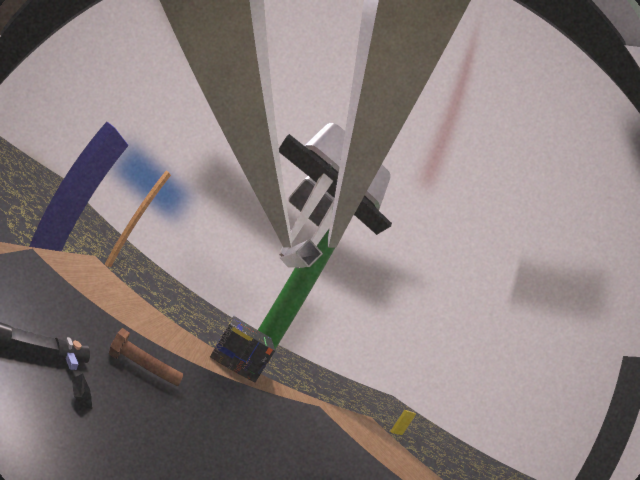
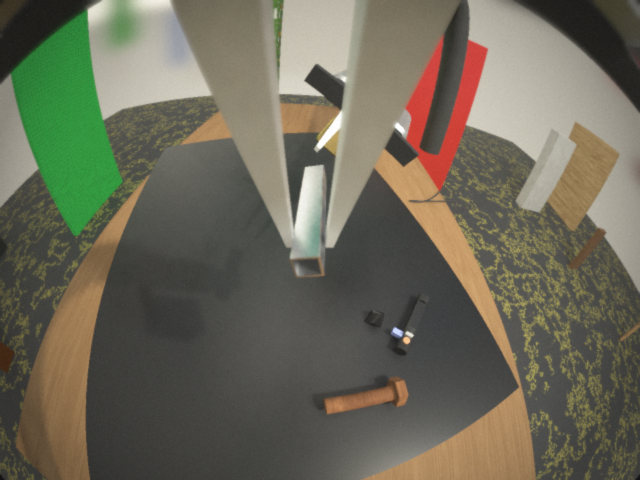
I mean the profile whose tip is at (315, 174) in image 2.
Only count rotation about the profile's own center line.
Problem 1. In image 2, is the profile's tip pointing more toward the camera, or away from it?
Away
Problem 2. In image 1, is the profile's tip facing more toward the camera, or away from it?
Toward
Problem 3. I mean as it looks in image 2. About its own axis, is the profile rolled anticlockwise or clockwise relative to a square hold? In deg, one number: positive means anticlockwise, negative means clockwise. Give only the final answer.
11
